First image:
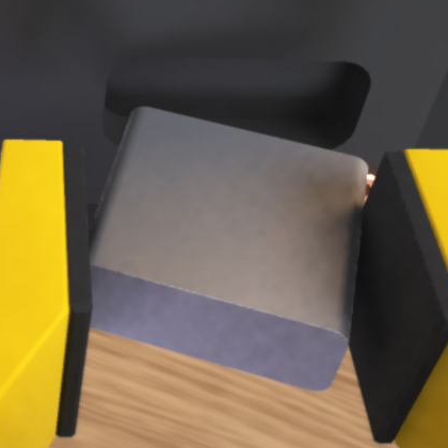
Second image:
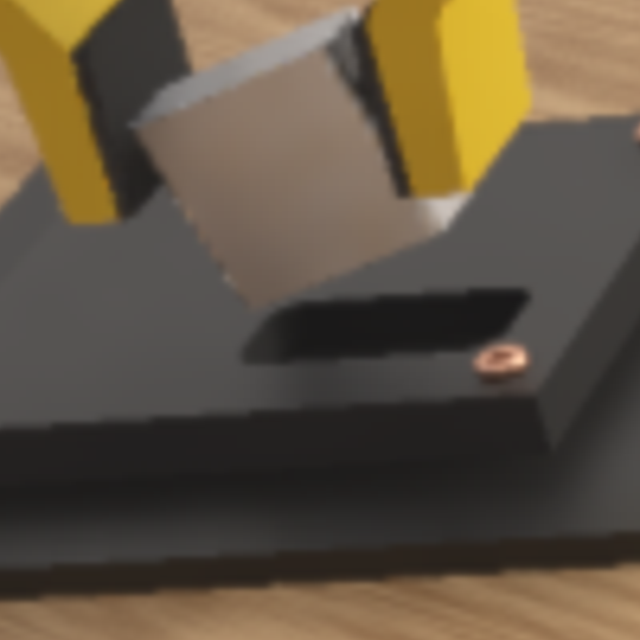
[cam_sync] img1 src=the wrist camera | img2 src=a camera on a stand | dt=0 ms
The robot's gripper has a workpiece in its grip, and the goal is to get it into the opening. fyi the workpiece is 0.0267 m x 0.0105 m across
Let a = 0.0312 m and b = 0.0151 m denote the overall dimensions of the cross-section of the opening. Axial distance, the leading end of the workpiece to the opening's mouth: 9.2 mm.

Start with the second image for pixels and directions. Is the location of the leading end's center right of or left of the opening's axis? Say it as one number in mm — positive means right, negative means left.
-0.5

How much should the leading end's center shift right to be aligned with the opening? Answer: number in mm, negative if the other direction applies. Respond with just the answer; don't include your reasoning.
0.5

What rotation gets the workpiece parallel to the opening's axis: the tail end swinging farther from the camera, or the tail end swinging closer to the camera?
closer

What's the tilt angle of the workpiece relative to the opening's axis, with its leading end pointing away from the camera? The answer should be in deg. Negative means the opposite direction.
-7

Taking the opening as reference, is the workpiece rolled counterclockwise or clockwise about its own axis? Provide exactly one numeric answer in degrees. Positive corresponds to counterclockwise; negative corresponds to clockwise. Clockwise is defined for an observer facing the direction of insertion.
0

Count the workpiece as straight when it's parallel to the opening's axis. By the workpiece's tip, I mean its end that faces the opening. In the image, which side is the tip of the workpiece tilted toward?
Right
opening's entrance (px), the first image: x=233, y=106
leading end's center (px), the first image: x=240, y=162
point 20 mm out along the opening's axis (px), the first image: x=261, y=235
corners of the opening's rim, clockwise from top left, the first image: x=110, y=55, x=379, y=62, x=346, y=153, x=99, y=147
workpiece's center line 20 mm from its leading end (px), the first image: x=209, y=299
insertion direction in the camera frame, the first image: [0.01, -0.69, 0.72]
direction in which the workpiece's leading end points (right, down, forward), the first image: [0.31, -0.66, 0.68]
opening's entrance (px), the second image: x=384, y=325
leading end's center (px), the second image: x=358, y=251
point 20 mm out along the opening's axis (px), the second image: x=337, y=159
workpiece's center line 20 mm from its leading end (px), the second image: x=259, y=96
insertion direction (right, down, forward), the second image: [0.17, 0.87, 0.46]
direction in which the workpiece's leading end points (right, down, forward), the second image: [0.46, 0.80, 0.37]
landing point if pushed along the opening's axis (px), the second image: x=379, y=327
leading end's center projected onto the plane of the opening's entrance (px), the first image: x=229, y=107
